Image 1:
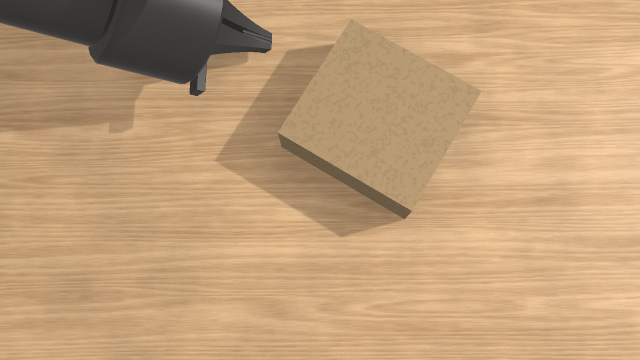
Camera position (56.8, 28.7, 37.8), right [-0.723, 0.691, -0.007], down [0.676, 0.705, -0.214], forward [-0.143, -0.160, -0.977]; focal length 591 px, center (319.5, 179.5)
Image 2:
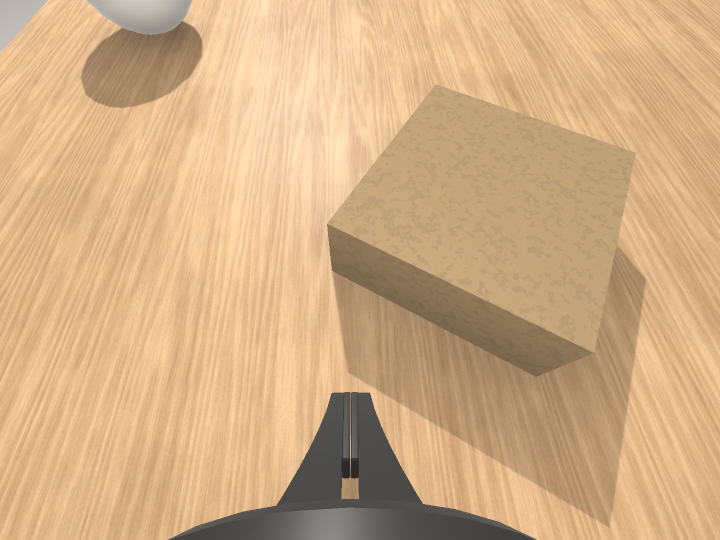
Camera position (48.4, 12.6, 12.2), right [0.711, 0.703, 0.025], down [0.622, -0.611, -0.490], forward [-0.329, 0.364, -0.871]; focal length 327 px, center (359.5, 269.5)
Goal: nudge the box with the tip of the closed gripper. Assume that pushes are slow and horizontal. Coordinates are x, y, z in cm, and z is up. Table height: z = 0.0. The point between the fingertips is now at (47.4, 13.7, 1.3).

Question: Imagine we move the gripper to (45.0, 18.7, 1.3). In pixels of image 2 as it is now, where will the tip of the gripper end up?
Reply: (400, 256)

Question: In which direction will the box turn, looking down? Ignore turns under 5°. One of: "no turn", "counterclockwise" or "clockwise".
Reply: clockwise
